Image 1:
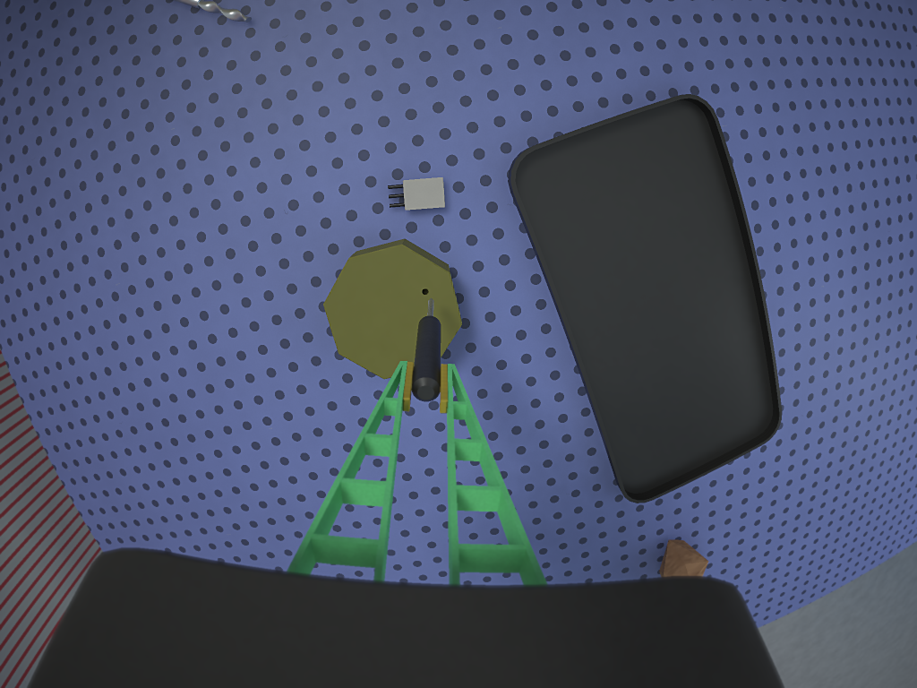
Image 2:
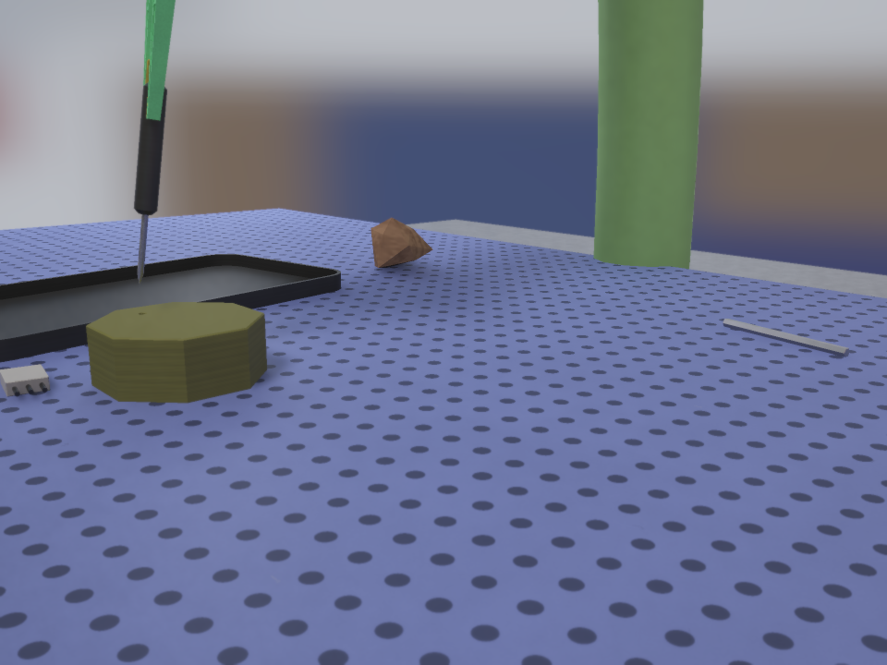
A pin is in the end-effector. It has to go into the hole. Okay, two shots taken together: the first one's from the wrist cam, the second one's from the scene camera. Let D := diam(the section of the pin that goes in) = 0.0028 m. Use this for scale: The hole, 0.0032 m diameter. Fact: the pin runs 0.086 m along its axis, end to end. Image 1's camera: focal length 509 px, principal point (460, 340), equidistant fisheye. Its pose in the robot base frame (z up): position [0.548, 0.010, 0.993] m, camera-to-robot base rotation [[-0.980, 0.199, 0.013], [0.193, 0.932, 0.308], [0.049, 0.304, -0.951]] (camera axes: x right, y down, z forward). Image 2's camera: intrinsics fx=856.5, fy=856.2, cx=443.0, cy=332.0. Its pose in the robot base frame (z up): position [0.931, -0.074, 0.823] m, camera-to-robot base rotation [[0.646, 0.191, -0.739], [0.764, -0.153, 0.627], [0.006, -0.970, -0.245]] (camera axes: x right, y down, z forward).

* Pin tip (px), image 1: (431, 298)
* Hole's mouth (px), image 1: (425, 291)
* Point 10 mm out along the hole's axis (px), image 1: (424, 296)
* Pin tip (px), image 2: (139, 283)
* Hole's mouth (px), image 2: (142, 313)
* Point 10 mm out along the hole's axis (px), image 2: (140, 291)
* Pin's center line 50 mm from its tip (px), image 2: (148, 169)
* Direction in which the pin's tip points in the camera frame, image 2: [-0.15, 0.97, 0.19]
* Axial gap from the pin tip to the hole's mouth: 13.0 mm
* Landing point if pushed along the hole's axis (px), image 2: (142, 311)
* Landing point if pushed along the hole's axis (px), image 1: (431, 292)

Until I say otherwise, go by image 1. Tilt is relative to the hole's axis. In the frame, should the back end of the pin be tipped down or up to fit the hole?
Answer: up

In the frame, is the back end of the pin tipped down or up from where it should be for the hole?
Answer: down

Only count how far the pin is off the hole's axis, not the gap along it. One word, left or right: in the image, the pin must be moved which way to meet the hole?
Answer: left

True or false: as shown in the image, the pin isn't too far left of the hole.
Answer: True

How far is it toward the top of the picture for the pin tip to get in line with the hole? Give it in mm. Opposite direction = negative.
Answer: 0.4
